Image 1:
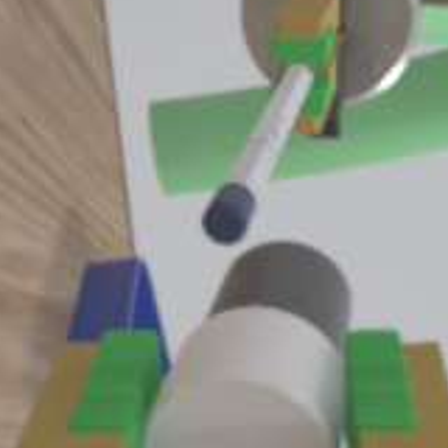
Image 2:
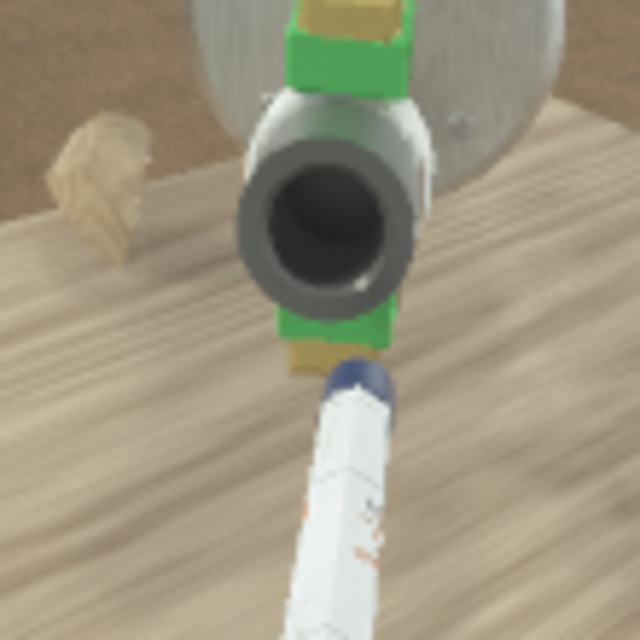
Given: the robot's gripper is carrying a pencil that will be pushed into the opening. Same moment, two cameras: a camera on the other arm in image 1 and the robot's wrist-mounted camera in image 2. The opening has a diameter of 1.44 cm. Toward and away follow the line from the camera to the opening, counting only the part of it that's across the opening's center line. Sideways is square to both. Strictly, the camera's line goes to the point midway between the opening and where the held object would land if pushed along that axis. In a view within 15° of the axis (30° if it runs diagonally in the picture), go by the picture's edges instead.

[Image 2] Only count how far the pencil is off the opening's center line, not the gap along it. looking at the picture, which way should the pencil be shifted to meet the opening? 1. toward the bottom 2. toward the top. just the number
2
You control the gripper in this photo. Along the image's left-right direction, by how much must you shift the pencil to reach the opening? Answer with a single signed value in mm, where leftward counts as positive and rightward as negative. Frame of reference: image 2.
+4.4 mm
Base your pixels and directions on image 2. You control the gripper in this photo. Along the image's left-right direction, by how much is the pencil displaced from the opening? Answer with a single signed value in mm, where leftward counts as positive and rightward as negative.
-4.4 mm
